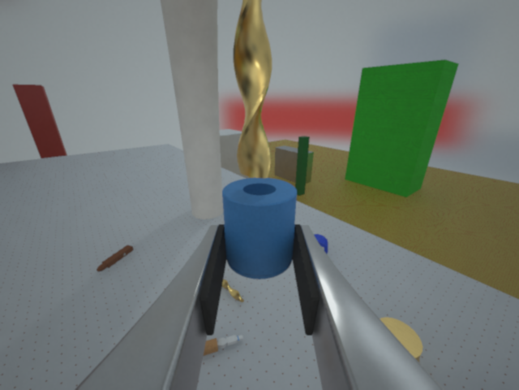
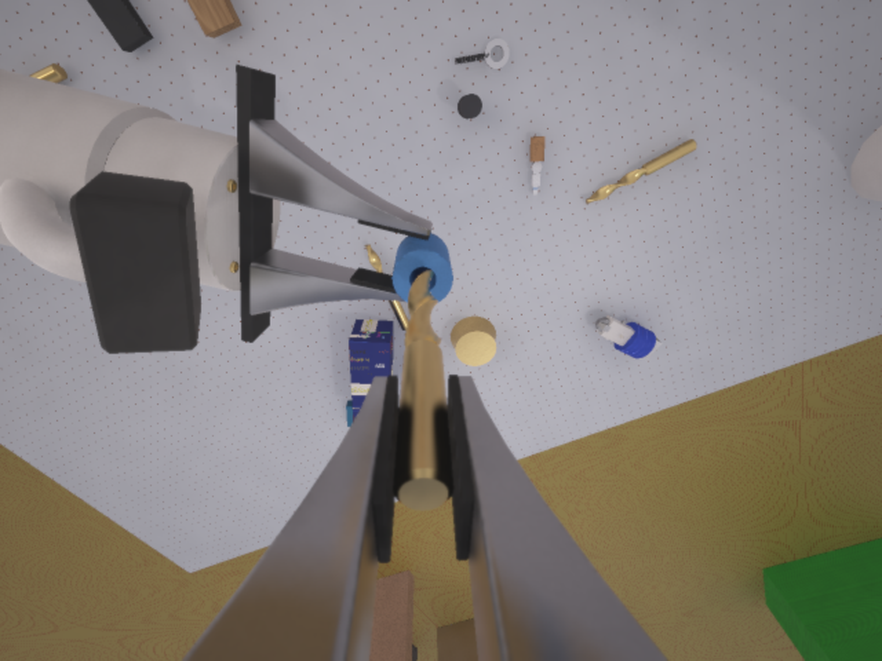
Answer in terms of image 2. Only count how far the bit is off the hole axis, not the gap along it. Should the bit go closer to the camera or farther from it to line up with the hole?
Farther
